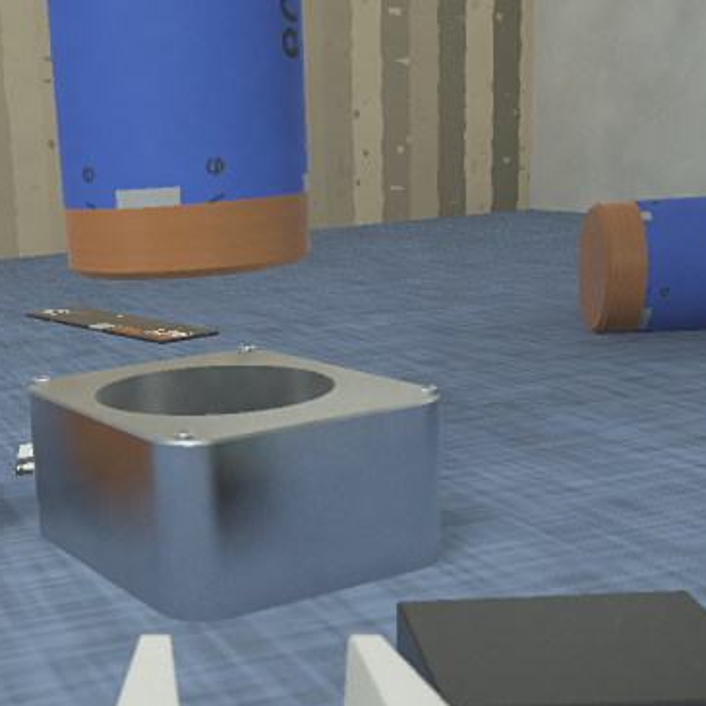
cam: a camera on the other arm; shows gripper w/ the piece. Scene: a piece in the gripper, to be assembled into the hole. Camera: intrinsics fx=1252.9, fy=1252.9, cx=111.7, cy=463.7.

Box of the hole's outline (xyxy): [94, 365, 335, 415]
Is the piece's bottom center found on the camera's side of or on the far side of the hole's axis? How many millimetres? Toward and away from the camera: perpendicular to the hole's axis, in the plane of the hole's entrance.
Hard to tell from this view: somewhere between 3.0 mm to the camera's side and 8.0 mm to the far side. I'd look again from closer, or from another side.
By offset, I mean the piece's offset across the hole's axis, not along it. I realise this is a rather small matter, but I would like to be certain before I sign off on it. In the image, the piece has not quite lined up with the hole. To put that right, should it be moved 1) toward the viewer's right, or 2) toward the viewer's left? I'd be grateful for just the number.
1
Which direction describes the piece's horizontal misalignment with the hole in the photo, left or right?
Left
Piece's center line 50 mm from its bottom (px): [176, 44]
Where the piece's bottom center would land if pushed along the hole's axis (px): [195, 388]
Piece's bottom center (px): [189, 265]
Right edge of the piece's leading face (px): [301, 257]
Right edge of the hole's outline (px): [334, 381]
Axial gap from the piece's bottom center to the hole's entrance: 29.8 mm
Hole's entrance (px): [213, 388]
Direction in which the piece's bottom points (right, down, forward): [0.07, 0.97, 0.25]
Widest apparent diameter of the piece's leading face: 224 px
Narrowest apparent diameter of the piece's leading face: 23 px
